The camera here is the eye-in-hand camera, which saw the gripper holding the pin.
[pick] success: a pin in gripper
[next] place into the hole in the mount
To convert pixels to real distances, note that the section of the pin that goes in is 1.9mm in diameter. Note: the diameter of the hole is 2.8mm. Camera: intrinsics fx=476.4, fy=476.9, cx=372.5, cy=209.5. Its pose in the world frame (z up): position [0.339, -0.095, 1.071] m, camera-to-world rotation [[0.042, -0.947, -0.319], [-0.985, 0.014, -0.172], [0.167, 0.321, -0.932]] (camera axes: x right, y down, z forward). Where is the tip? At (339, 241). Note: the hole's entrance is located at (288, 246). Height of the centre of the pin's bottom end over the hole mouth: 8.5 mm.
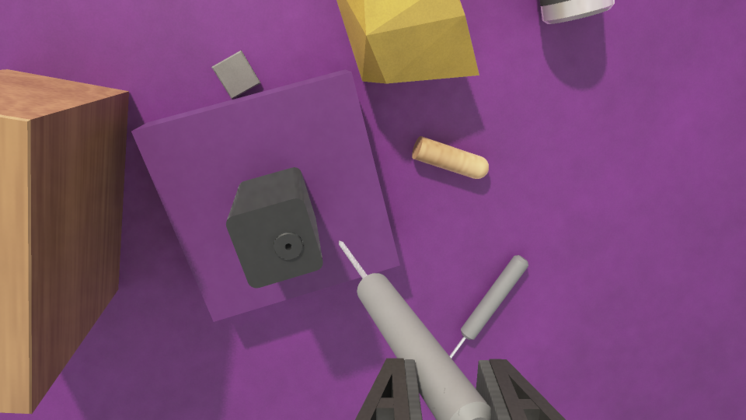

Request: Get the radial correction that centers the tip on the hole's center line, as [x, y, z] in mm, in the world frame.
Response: [-5.4, 19.0, 0.0]

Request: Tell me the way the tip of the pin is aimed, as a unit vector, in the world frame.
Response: [0.01, 0.17, -0.99]

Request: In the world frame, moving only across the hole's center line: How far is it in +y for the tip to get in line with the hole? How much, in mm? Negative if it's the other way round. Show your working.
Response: Move right ≈ -19.5 mm, along [0.12, -0.99, 0.00]
Move away from the camera ≈ 3.1 mm, along [-0.99, -0.12, 0.00]
y: -19.5 × -0.99 + 3.1 × -0.12 = 18.9 mm
Final answer: +18.9

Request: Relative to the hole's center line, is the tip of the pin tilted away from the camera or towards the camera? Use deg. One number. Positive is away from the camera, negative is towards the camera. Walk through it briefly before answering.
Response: Tip at (339, 241)
50 mm back along its center line: (386, 307)
If it were straight, that would be at (357, 309)
The difference has a component of 4.2 px away from the camera
At about 3.1 px/mm, that's 4.2 / 3.1 = 1.4 mm
Its tail end leans asin(1.4 / 50) = 2° that way, so its tip points towards the camera
Final answer: -2

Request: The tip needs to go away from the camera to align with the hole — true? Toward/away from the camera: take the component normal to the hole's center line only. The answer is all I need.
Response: yes

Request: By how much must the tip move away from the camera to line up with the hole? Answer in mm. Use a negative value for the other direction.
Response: +3.1

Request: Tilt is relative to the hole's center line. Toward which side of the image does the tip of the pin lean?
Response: Left

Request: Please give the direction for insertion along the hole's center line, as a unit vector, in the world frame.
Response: [0.00, 0.00, -1.00]
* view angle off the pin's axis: 28 deg
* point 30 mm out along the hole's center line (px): (288, 282)
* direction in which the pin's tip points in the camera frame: [-0.33, -0.32, 0.89]
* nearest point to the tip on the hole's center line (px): (288, 255)
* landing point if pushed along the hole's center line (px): (337, 232)
